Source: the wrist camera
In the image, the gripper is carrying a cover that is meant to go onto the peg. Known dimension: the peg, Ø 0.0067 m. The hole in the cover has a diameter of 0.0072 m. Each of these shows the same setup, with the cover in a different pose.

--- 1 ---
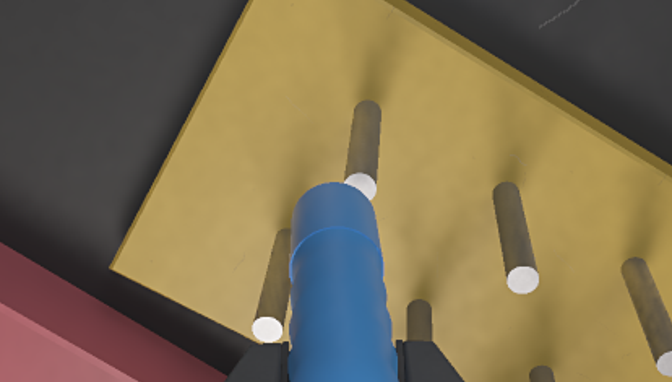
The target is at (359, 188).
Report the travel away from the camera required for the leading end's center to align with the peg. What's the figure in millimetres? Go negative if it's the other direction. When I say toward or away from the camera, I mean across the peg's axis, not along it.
-0.7
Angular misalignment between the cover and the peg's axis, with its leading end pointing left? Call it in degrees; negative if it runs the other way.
5
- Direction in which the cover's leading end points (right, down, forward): [-0.04, -0.44, 0.90]

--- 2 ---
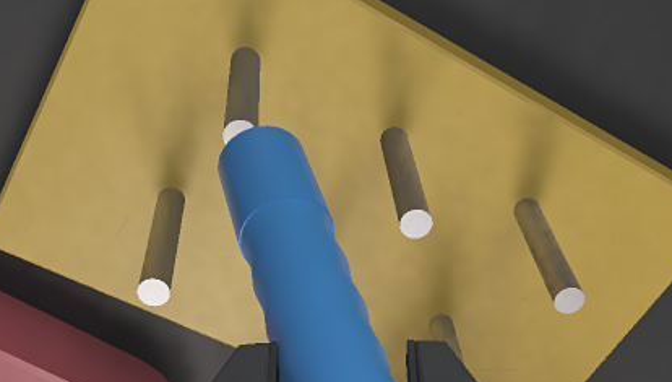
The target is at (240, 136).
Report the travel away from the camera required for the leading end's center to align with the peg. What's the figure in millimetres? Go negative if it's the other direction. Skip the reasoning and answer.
0.7
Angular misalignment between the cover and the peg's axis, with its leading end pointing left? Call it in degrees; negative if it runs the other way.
12
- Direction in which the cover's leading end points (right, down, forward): [-0.26, -0.64, 0.73]

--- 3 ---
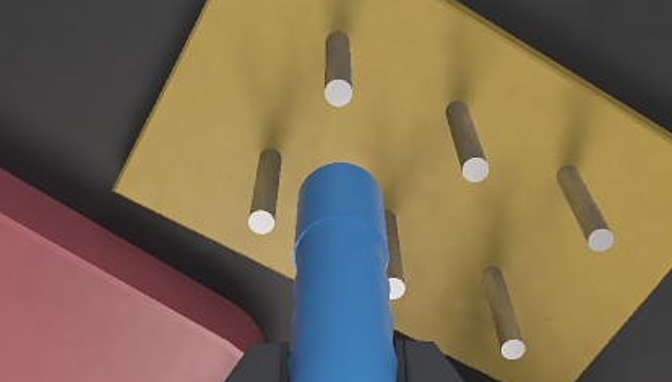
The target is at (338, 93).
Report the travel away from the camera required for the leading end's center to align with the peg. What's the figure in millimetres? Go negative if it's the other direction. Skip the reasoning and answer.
0.0
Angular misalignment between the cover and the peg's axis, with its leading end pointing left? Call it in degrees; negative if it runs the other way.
0
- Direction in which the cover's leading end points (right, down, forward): [-0.02, -0.51, 0.86]

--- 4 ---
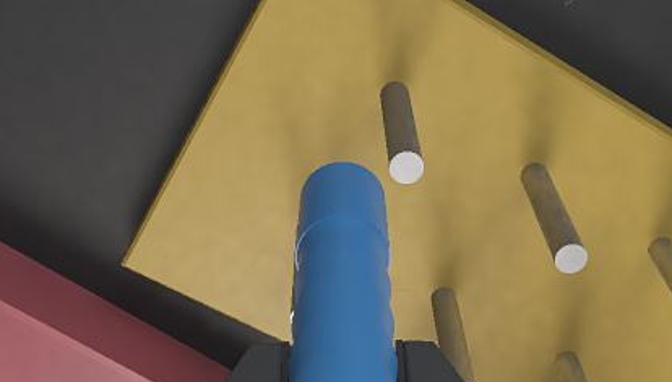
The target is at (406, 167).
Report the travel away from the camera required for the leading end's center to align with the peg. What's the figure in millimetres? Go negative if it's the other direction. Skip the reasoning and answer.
-1.2
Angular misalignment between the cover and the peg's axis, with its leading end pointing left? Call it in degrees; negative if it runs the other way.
-1
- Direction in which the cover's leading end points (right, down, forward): [-0.01, -0.52, 0.86]

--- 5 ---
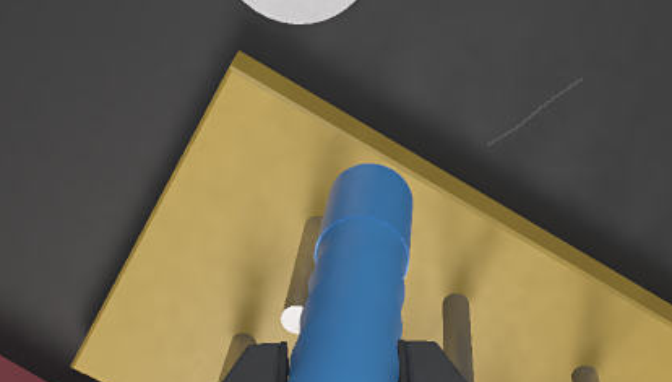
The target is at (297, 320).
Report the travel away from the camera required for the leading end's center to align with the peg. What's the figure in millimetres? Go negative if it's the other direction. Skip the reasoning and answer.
30.5
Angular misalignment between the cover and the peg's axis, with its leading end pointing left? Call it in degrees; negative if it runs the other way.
-1
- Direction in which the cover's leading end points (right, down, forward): [0.08, -0.51, 0.86]

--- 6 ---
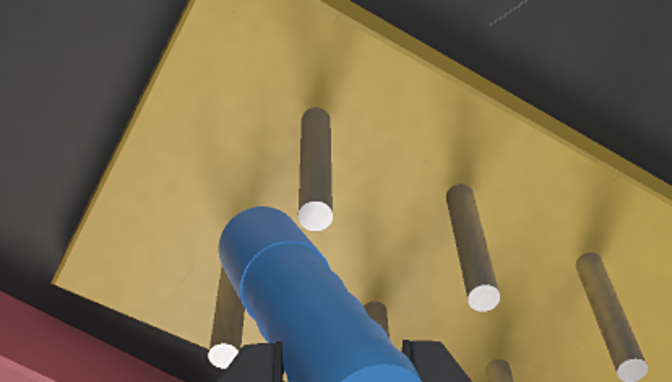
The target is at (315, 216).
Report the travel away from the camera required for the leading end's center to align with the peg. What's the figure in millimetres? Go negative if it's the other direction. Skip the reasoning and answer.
-2.7
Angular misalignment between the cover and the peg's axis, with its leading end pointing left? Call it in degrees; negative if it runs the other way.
14
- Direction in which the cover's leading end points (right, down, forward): [-0.29, -0.35, 0.89]

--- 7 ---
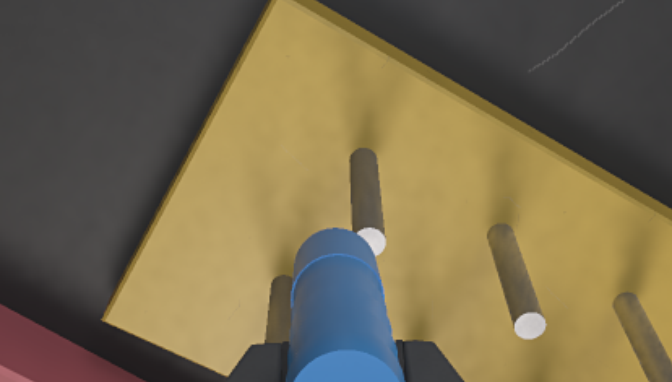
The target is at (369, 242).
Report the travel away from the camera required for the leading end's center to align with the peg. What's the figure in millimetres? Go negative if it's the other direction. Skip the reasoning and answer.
0.3
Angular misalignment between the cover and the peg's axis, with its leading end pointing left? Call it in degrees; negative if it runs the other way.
2
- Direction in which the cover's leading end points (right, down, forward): [-0.04, -0.27, 0.96]
